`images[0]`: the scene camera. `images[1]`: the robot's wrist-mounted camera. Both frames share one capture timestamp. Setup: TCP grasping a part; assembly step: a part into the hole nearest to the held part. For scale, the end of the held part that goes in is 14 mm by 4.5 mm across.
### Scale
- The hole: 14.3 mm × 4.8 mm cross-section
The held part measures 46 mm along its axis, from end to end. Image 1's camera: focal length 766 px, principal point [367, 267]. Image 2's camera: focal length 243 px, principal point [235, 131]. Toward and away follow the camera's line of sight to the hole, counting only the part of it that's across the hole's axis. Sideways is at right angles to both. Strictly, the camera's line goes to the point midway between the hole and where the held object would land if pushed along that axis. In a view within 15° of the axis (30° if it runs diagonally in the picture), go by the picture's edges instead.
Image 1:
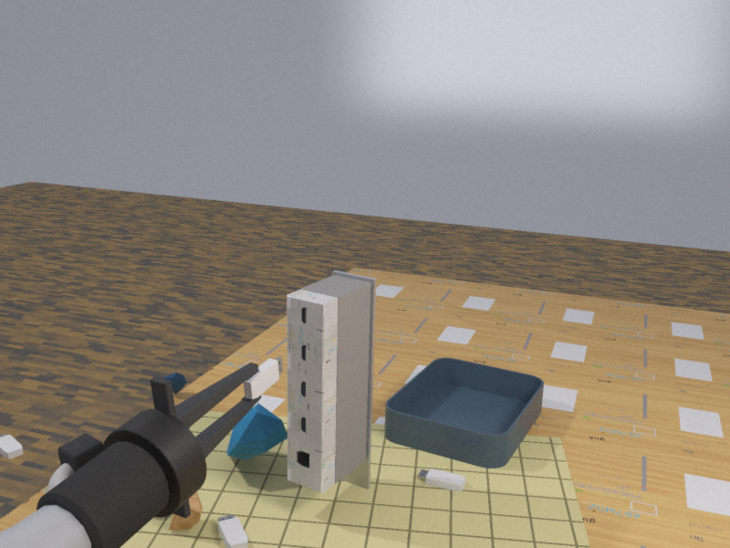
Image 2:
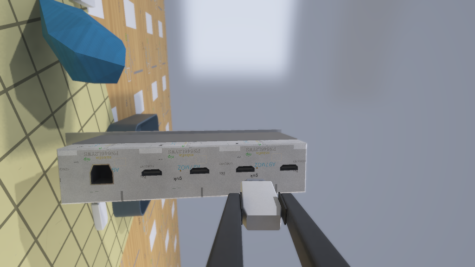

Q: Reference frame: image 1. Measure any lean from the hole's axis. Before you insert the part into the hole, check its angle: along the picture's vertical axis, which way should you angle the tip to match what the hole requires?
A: Down
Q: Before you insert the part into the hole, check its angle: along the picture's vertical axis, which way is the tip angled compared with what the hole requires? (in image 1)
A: Up
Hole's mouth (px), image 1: [303, 352]
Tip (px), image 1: [280, 363]
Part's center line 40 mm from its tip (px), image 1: [252, 386]
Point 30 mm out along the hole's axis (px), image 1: [282, 363]
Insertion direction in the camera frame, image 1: [0.52, -0.22, 0.82]
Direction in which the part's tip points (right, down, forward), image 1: [0.46, -0.35, 0.82]
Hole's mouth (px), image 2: [245, 169]
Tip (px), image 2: [254, 181]
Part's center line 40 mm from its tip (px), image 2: [262, 215]
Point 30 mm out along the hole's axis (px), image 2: [253, 181]
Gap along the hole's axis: 0.032 m
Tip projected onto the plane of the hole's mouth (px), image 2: [246, 168]
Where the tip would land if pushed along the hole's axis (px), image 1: [303, 351]
